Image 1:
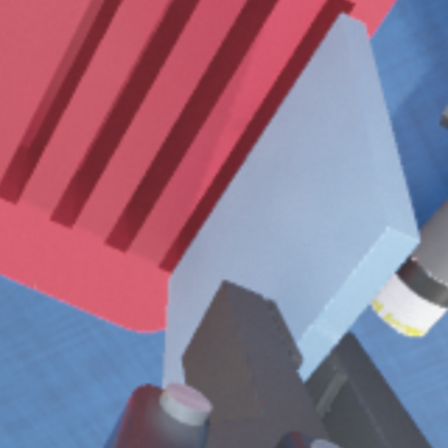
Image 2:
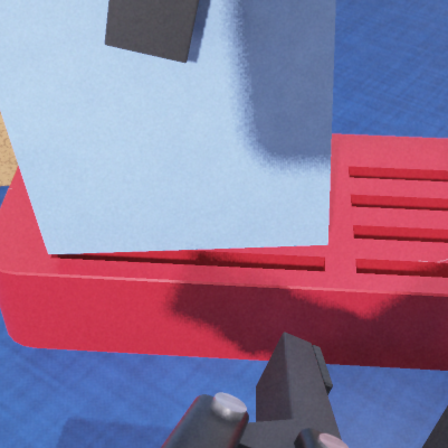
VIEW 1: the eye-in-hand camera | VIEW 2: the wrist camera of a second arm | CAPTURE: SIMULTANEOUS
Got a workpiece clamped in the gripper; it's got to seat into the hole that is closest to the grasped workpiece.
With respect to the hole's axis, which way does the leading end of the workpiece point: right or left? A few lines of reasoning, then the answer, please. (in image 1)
Leading end at (257, 162)
30 mm back along its center line: (263, 266)
If it were straight, that would be at (273, 254)
The difference has a component of 11.5 px left
At about 6.75 px/mm, that's 11.5 / 6.75 = 1.7 mm
Its back end leans asin(1.7 / 30) = 3° that way, so its leading end points right
Final answer: right
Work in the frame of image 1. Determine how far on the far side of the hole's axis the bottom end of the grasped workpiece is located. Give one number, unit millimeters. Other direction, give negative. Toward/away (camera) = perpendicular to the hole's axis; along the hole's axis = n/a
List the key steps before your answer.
Image 1: leading end at (257, 162), hole at (248, 146)
Image 2: leading end at (186, 243), hole at (187, 257)
Let g be the gap along the axis, d the offset away from image 1's camera, and s the offset to the right in image 1
s ≈ 1.1 mm
In image 1 it looks 3.1 mm out along the axis: 0.45 g + 0.89 d - 0.01 s = 3.1
In image 2 it looks 2.9 mm out along the axis: 0.74 g - 0.35 d - 0.57 s = 2.9
Solving: g = 5.2 mm, d = 0.9 mm
Final answer: 0.9
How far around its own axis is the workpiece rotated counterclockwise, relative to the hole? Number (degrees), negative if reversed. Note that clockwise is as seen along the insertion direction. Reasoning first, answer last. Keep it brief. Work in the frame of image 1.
Across its leading end, its midline runs from (246, 157) to (268, 167)
Matched to the hole, that would run from (247, 157) to (268, 167)
So it's rolled about 1° counterclockwise
Final answer: 1
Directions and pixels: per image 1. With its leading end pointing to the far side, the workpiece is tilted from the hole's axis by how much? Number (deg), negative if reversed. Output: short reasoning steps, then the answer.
If it were straight, the workpiece would be seen about 28° from end-on
It's seen about 32° from end-on
Its back end leans 32 - 28 = 4° to the far side, so its leading end points to the near side
Final answer: -4
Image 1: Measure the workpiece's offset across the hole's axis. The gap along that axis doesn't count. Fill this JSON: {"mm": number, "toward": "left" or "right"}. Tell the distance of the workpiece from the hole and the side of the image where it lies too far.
{"mm": 1.1, "toward": "right"}
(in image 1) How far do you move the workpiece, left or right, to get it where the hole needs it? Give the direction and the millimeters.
1.1 mm left
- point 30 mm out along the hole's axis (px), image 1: (262, 233)
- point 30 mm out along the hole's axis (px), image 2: (183, 140)
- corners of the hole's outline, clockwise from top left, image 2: (55, 243), (324, 257), (325, 271), (50, 257)
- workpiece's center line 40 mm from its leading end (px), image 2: (160, 69)
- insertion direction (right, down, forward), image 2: [0.00, 0.67, 0.74]
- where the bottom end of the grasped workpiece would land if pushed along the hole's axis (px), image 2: (187, 261)
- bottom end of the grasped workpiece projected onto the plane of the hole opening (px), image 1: (255, 149)
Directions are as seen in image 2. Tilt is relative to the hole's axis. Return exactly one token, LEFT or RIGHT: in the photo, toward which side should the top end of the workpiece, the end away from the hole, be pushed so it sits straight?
RIGHT
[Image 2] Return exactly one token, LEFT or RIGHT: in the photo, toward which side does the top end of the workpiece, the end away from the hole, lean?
LEFT
